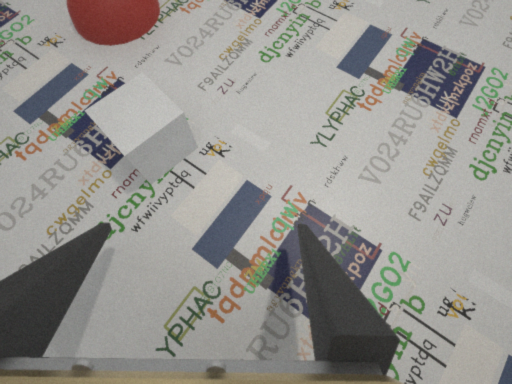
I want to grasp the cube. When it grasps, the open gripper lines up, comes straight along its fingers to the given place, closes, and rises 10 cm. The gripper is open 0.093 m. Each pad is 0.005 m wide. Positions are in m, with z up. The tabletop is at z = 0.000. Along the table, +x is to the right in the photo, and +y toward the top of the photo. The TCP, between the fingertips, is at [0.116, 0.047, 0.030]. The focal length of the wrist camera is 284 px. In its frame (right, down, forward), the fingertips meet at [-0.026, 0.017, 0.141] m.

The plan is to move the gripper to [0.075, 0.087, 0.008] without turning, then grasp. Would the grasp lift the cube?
No.
